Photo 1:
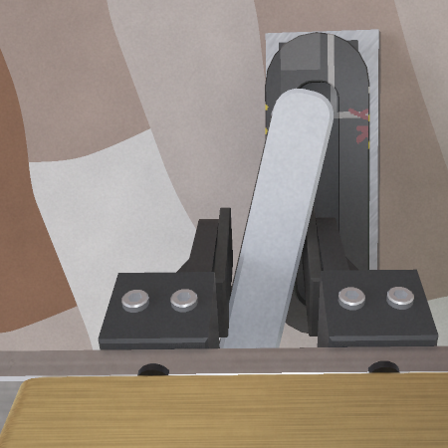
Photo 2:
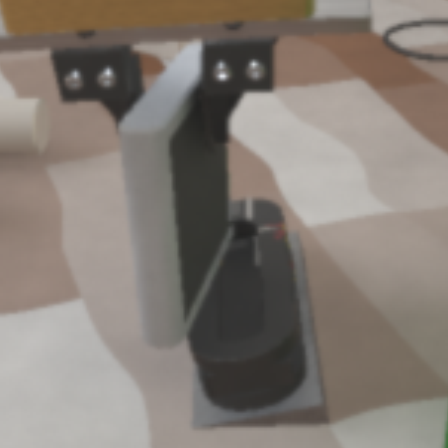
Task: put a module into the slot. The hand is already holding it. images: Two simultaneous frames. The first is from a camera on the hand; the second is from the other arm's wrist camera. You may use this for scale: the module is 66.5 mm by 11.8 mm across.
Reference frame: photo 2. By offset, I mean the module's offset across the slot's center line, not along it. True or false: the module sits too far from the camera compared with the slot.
False
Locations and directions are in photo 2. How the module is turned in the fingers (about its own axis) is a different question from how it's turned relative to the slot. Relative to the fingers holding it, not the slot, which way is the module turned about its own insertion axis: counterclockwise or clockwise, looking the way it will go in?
Clockwise
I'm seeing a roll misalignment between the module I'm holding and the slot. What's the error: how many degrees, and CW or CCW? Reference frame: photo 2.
13.6° CW
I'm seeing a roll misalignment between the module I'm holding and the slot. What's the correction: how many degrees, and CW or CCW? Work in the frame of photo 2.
13.6° CCW
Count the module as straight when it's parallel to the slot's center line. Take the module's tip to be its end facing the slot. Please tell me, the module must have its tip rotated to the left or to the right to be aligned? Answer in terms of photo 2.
To the right.
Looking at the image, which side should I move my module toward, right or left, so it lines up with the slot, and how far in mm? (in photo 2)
Right, 14.3 mm
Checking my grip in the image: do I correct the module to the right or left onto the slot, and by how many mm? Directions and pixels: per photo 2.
Right, 14.3 mm
